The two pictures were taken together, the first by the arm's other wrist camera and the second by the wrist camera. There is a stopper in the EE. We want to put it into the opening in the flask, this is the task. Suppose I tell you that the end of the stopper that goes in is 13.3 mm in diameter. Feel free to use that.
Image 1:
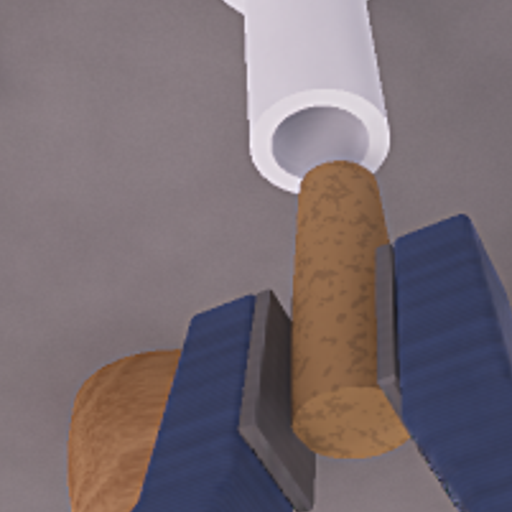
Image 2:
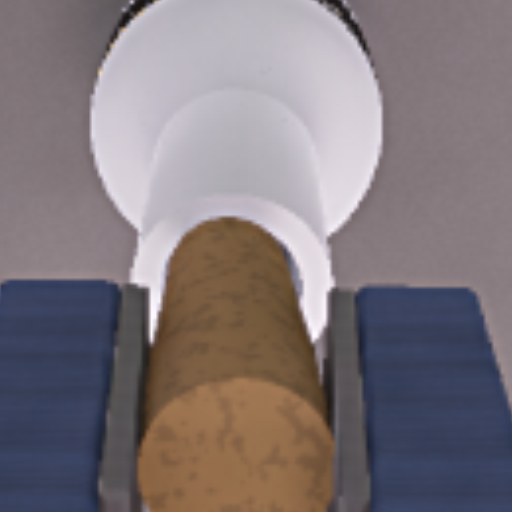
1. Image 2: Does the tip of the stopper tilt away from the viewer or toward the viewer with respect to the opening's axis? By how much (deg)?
Toward, 1°
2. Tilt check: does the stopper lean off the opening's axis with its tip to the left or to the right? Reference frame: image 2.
Left
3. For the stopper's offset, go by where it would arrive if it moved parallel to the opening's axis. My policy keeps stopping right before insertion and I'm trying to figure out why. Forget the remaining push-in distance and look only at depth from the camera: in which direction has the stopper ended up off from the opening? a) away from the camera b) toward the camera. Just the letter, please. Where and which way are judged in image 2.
b
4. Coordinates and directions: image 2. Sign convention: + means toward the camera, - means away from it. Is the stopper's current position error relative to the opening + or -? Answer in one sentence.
The error is +.
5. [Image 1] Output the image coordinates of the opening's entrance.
(320, 144)
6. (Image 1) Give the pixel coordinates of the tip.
(338, 190)
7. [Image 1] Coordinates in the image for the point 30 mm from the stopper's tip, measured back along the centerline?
(351, 368)
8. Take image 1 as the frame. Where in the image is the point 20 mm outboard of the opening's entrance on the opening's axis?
(332, 250)
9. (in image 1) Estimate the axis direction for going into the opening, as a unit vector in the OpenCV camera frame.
[-0.09, -0.71, 0.69]
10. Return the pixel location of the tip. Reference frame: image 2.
(227, 272)
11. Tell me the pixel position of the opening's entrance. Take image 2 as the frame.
(231, 289)
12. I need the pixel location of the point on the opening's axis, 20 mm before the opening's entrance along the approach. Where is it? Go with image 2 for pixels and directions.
(229, 376)
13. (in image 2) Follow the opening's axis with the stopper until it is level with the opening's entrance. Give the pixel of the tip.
(228, 250)
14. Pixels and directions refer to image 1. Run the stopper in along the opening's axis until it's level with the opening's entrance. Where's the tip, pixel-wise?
(334, 161)
